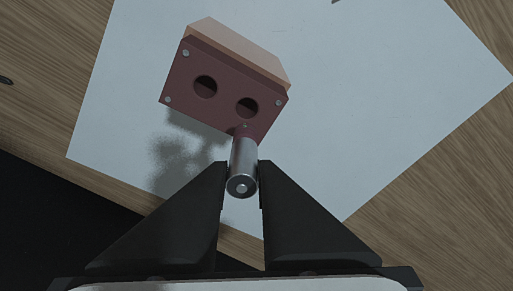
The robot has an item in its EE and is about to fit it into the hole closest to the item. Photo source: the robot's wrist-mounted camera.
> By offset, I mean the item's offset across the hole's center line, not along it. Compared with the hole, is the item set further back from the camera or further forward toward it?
Further back
